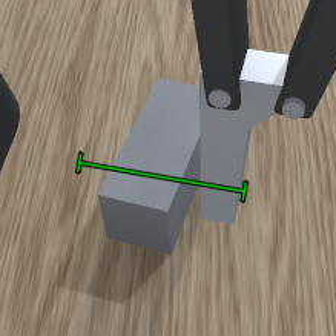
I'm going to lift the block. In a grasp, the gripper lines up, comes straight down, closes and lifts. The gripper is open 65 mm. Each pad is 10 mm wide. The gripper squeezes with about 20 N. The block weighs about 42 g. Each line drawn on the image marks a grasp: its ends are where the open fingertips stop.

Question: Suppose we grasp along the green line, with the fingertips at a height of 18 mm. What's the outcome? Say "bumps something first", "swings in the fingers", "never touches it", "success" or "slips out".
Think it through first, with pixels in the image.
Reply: Open fingertips: (79, 162) and (244, 191)
Way in: clear.
The fingers overlap it by 9 mm from their tips.
Width at the pads: 25 mm
Once gripped, the pads press on it head-on.
Weight: about 42 g
Center of mass: (164, 162), 11 mm horizontally from the middle of where it's gripped
The pads can hold that.
Answer: success
